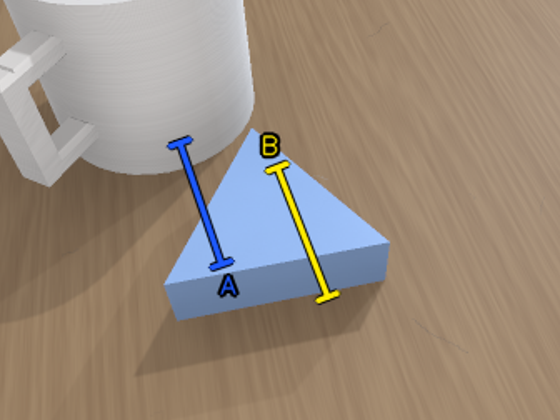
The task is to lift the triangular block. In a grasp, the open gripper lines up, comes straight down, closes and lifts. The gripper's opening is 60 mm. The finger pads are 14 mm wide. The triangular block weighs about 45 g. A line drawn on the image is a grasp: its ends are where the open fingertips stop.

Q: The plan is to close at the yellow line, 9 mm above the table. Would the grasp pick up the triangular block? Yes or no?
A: No
